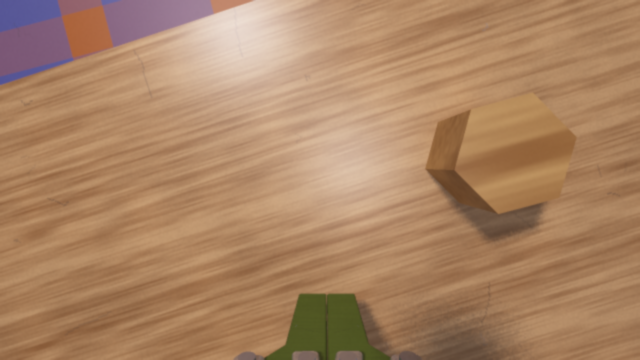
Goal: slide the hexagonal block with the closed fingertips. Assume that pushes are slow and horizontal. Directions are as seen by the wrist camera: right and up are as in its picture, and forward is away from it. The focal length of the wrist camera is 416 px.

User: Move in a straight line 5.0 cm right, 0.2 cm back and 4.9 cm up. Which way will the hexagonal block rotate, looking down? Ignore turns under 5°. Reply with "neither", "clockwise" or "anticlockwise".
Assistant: neither

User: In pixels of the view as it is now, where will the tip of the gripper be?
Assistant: (471, 177)
